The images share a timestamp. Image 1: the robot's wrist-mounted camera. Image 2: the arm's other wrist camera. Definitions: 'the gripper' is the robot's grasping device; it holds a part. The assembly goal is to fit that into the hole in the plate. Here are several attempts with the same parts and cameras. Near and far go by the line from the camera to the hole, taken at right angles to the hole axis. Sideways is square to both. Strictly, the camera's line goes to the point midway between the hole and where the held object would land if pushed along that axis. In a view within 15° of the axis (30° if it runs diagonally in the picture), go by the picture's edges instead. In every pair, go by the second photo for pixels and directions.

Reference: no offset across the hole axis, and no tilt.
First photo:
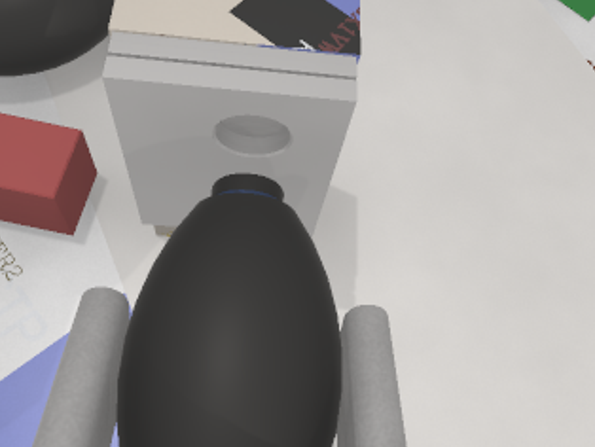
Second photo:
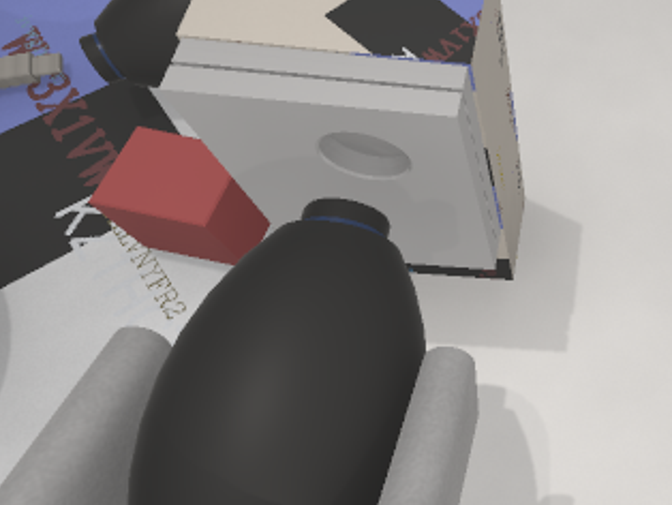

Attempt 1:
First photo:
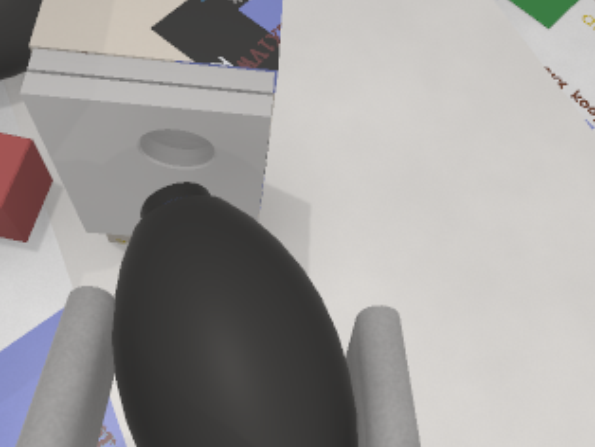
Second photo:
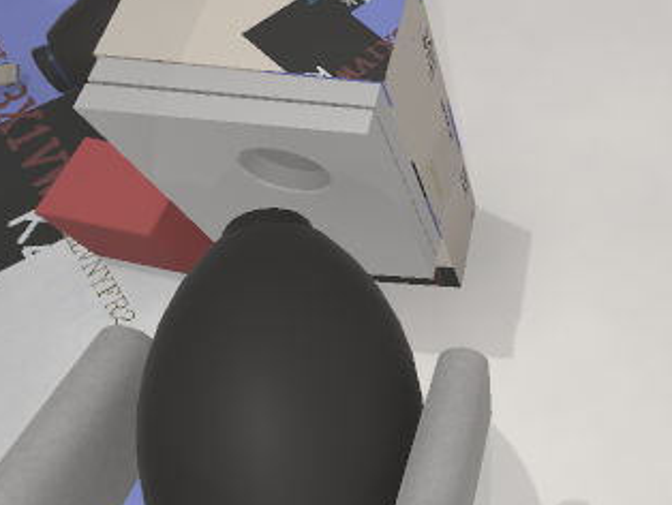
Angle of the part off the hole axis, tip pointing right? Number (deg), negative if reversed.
-17

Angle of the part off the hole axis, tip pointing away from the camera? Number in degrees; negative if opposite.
18

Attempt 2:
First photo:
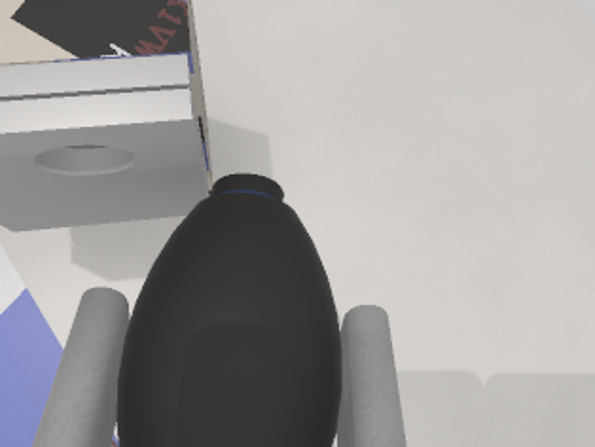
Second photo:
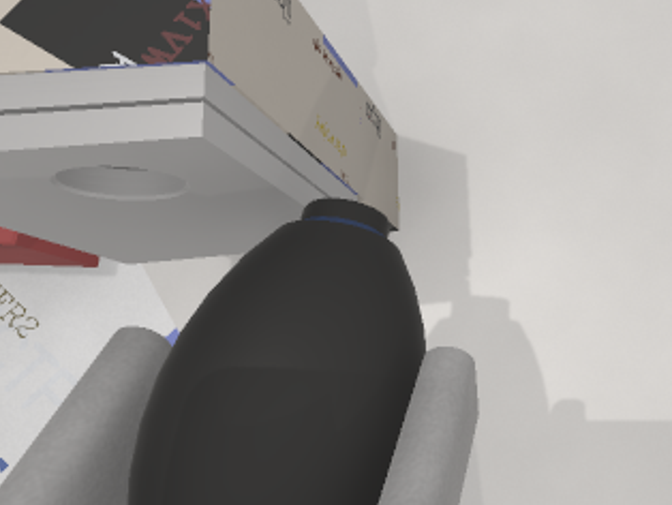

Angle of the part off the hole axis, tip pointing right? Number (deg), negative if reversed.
14

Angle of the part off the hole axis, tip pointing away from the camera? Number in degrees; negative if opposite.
7

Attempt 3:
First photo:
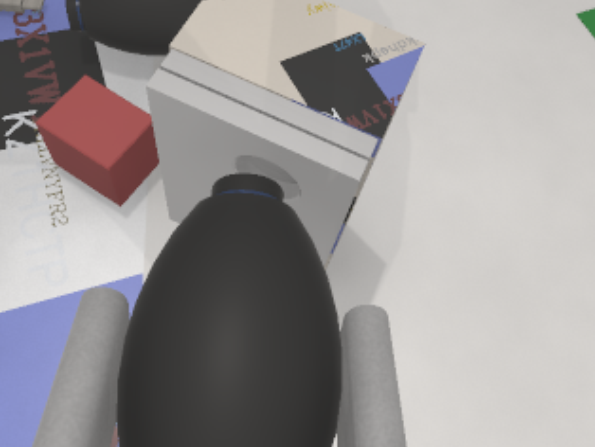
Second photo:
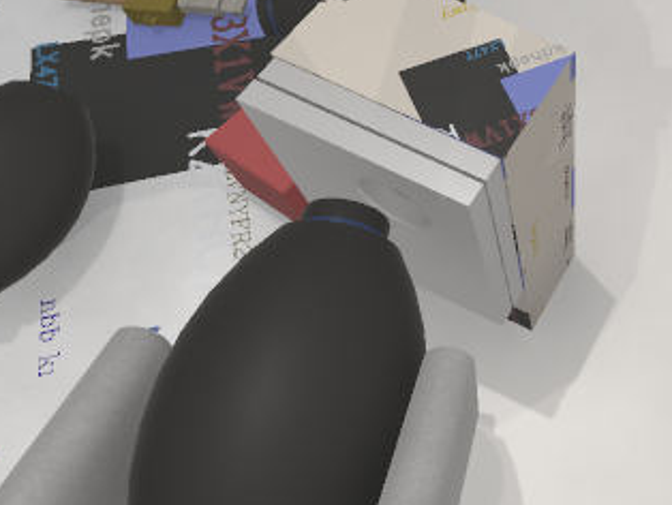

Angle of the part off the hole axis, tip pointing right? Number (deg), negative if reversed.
-19

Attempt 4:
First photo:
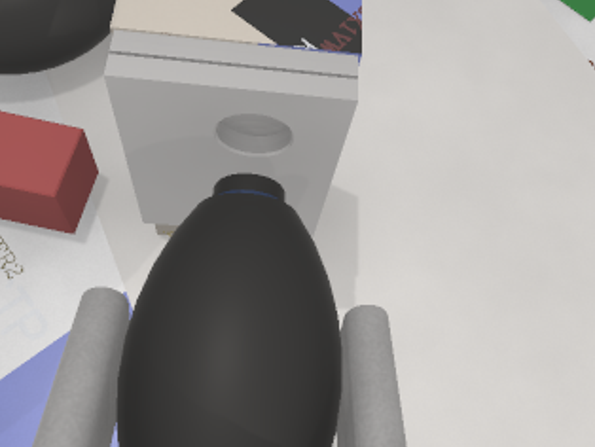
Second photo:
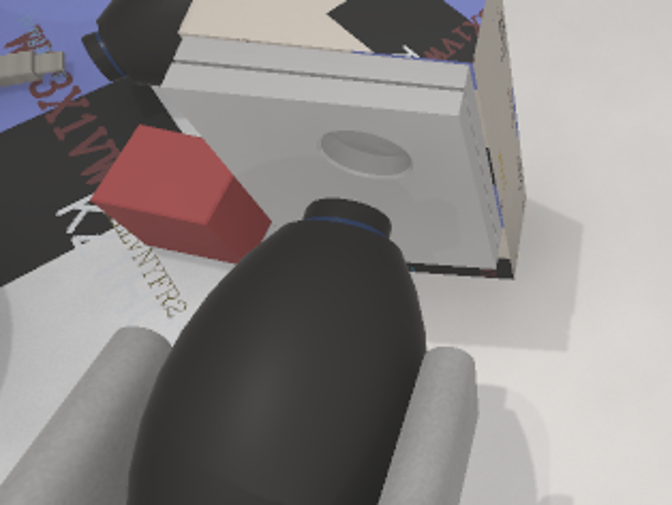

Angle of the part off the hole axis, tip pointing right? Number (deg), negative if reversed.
0

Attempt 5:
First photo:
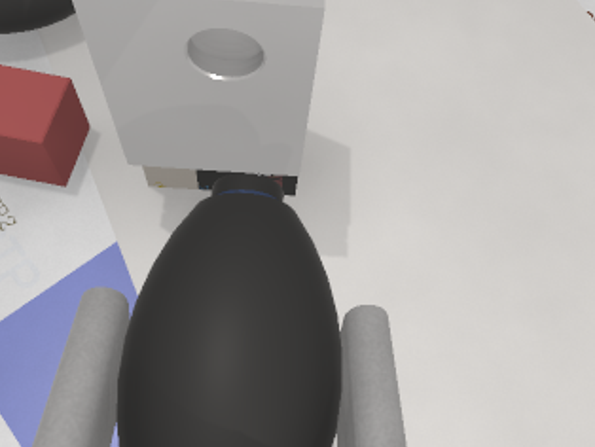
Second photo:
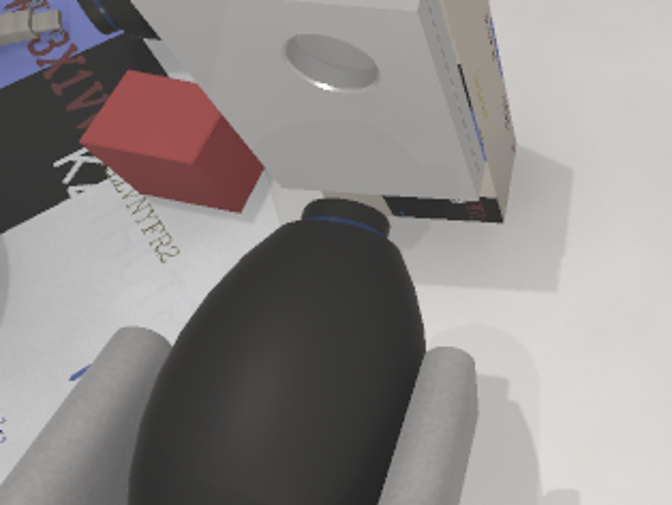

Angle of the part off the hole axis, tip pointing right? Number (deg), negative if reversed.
0

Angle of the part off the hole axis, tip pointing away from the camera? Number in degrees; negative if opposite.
0
